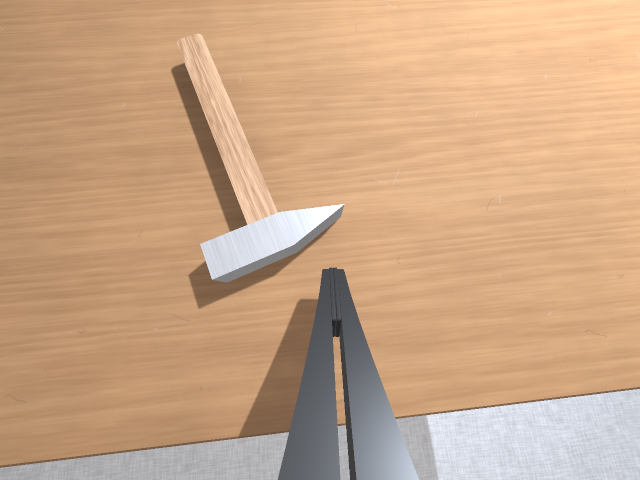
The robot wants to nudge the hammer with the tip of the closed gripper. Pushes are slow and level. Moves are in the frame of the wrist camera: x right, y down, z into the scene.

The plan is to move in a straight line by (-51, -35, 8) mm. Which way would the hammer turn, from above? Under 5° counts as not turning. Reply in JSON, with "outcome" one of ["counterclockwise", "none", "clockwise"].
{"outcome": "none"}

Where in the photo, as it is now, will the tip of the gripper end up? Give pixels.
(253, 221)

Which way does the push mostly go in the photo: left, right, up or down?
left
